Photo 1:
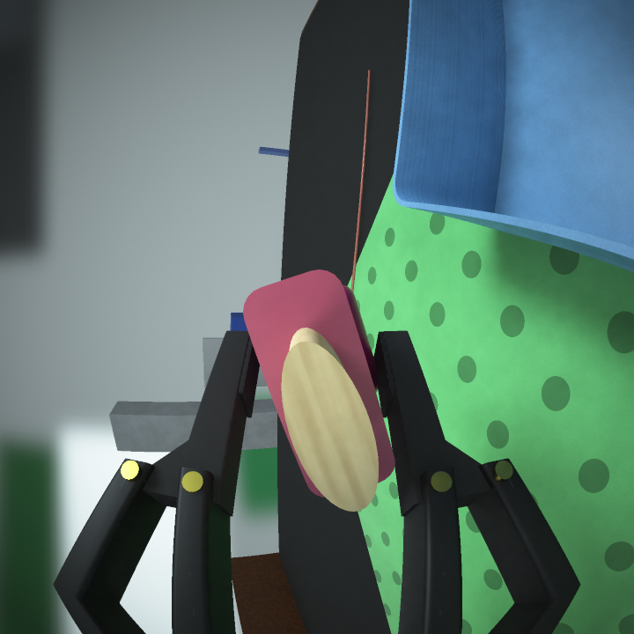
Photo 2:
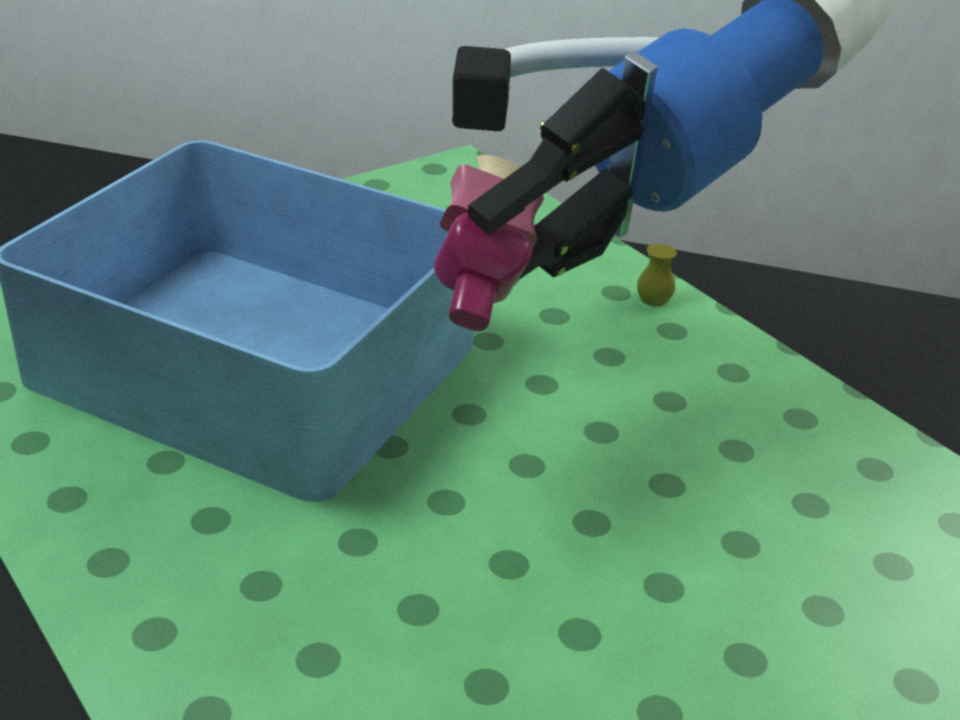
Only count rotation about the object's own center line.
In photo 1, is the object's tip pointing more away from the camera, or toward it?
away
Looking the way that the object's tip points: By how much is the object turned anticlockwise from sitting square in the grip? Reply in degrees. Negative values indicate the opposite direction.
18
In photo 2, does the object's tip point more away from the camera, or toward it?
toward
